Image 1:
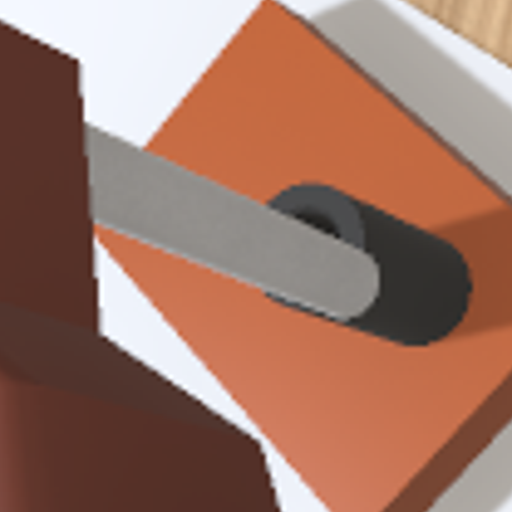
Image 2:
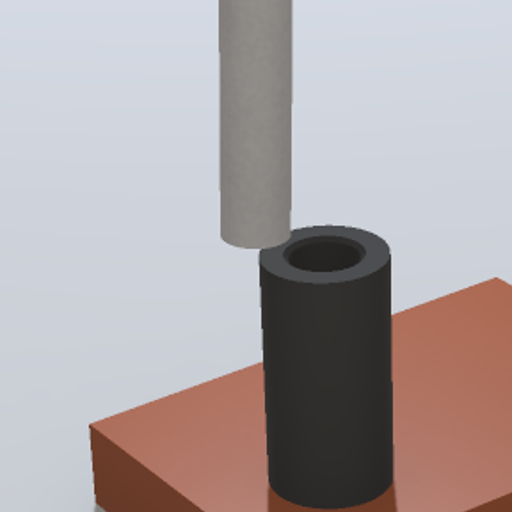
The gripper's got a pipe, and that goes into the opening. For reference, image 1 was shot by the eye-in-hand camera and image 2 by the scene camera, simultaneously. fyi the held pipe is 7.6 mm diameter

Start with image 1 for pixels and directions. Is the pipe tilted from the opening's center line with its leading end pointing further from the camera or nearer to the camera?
nearer

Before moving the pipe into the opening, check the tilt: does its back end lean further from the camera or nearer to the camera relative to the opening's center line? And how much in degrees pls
1.9° further

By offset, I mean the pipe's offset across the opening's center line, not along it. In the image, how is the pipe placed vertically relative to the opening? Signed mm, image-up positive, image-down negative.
-2.2 mm

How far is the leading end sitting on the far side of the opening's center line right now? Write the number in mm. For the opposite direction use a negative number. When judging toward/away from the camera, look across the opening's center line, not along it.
-10.0

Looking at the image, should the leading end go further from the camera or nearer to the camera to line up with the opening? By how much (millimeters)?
10.0 mm further

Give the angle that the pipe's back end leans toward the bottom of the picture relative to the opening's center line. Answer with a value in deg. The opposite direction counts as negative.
-1.5
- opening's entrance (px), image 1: (304, 245)
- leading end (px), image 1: (346, 283)
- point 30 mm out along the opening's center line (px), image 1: (155, 186)
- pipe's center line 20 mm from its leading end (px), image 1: (244, 239)
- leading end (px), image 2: (255, 234)
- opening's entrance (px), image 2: (324, 253)
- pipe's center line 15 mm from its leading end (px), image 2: (255, 104)
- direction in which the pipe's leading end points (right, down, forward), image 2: [0.03, 0.87, 0.49]
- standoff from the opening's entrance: 6.1 mm
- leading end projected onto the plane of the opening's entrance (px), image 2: (257, 284)
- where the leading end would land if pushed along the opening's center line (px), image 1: (372, 293)

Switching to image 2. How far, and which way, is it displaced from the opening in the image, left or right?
7.5 mm left

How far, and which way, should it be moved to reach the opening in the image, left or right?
7.5 mm right
